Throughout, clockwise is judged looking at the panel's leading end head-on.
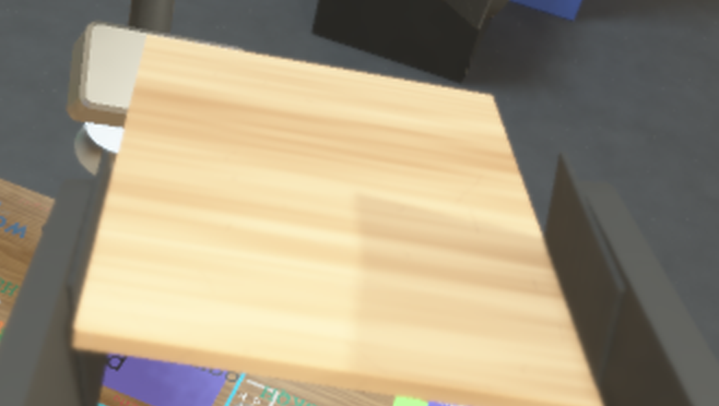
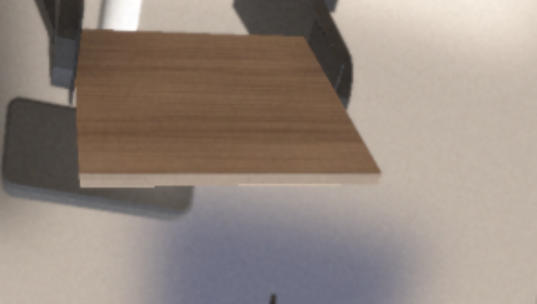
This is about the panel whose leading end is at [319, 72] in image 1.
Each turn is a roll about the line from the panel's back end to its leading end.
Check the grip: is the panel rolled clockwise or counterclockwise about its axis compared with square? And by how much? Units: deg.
Counterclockwise, 11°
